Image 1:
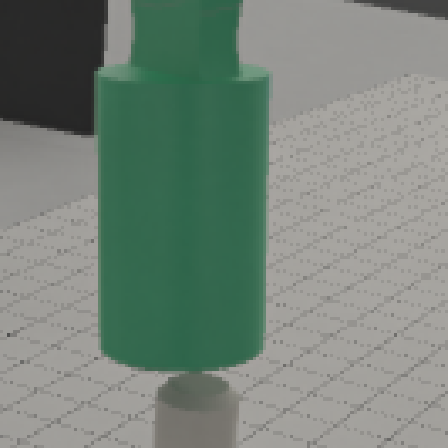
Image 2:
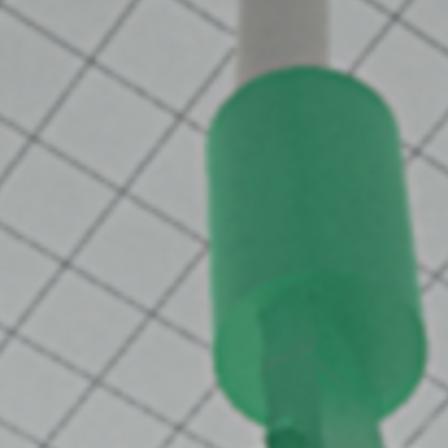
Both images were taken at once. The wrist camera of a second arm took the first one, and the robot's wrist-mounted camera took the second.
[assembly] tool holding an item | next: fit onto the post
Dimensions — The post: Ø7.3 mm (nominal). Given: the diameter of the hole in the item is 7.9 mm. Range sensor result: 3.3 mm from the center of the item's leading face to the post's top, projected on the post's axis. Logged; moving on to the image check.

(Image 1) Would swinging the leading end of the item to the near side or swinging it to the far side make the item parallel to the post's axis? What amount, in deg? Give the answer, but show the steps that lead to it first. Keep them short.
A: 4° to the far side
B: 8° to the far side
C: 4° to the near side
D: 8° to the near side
If it were straight, the item would be seen about 69° from end-on
It's seen about 73° from end-on
Its back end leans 73 - 69 = 4° to the far side, so its leading end points to the near side
So: A
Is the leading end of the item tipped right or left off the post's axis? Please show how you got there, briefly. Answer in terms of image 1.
Leading end at (181,348)
20 mm back along its center line: (183,116)
If it were straight, that would be at (199,120)
The difference has a component of 16.4 px left
At about 12.31 px/mm, that's 16.4 / 12.31 = 1.3 mm
Its back end leans asin(1.3 / 20) = 4° that way, so its leading end points right
So: Right
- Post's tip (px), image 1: (199,384)
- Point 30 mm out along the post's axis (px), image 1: (227,41)
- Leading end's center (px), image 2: (303,147)
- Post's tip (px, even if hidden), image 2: (279,124)
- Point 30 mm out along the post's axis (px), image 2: (272,360)
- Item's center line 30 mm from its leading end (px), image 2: (325,418)
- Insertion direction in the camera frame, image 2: [0.00, -0.63, 0.78]
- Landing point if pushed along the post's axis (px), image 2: (303,123)
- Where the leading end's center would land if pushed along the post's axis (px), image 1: (179,384)
